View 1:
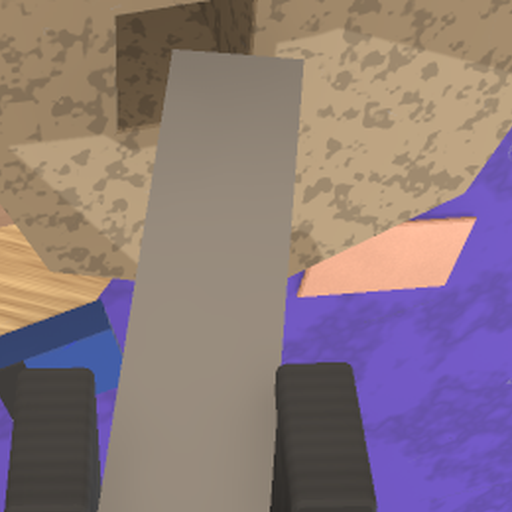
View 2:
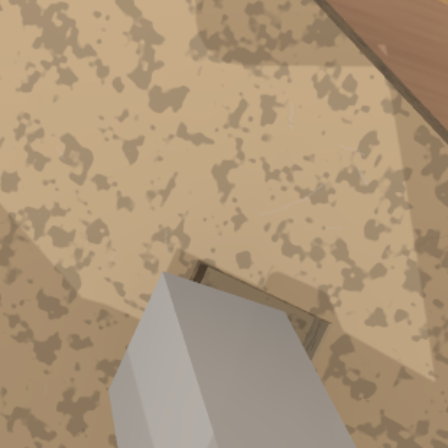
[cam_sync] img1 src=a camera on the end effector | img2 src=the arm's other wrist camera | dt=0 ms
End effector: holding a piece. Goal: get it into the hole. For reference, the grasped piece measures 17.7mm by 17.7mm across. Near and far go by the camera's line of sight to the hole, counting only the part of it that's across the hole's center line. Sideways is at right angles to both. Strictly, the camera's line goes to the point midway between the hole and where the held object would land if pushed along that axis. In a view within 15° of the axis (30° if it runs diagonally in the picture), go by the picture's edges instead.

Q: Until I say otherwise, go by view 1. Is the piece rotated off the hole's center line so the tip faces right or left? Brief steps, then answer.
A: Tip at (234, 104)
50 mm back along its center line: (203, 374)
If it were straight, that would be at (355, 373)
The difference has a component of 138.2 px left
At about 8.37 px/mm, that's 138.2 / 8.37 = 16.5 mm
Its tail end leans asin(16.5 / 50) = 19° that way, so its tip points right
Answer: Right

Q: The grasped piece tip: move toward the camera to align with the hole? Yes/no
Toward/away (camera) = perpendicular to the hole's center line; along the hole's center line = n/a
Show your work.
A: View 1: tip at (234, 104), hole at (184, 65)
View 2: tip at (196, 347), hole at (235, 356)
Let g be the gap along the axis, d the offset away from view 1's camera, and s the offset to the right in view 1
s ≈ 4.3 mm
In view 1 it looks 7.6 mm out along the axis: 0.66 g + 0.75 d - 0.01 s = 7.6
In view 2 it looks 0.9 mm out along the axis: 0.35 g - 0.89 d + 0.29 s = 0.9
Solving: g = 7.7 mm, d = 3.4 mm
Answer: Yes

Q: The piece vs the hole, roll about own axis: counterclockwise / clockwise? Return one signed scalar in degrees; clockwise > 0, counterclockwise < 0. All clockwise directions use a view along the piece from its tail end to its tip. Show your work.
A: Across its tip, its midline runs from (177, 99) to (292, 108)
Matched to the hole, that would run from (177, 99) to (292, 108)
So it's rolled about 0°
Answer: 0

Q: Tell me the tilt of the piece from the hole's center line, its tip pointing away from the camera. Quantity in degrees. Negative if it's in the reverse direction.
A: 10
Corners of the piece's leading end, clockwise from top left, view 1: (179, 51), (297, 60), (287, 154), (176, 145)
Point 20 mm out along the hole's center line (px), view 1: (224, 161)
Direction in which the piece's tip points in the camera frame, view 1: [0.11, -0.82, 0.56]
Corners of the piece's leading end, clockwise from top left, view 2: (165, 275), (275, 312), (226, 415), (116, 382)
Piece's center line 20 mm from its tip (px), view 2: (224, 431)
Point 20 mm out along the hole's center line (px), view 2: (213, 411)
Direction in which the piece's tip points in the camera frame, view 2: [-0.22, -0.27, 0.94]
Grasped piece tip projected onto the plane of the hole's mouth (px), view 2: (205, 329)
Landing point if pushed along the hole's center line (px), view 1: (219, 69)

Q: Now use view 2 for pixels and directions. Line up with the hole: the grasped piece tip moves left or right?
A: Right

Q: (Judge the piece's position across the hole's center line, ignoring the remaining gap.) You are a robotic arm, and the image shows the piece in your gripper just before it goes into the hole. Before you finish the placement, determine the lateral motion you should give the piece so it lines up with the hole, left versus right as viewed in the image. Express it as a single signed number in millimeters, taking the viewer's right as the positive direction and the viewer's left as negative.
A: +5.3 mm
